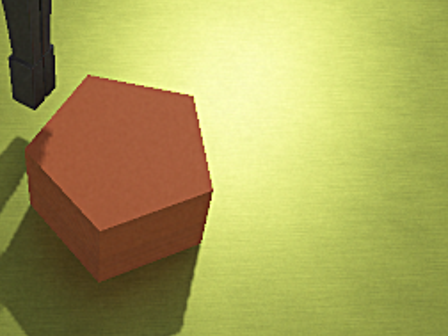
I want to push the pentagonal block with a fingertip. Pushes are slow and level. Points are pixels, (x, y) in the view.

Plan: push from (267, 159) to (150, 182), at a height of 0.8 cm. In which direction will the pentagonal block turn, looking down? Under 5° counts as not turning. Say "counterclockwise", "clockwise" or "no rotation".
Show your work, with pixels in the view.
In the view, it goes mostly left.
The center of mass is at (122, 172). Projected to the push's height, it's at (121, 188).
The push's line passes through the center of mass.
Pushing left, through the center of mass, slides it with almost no turn.
Answer: no rotation
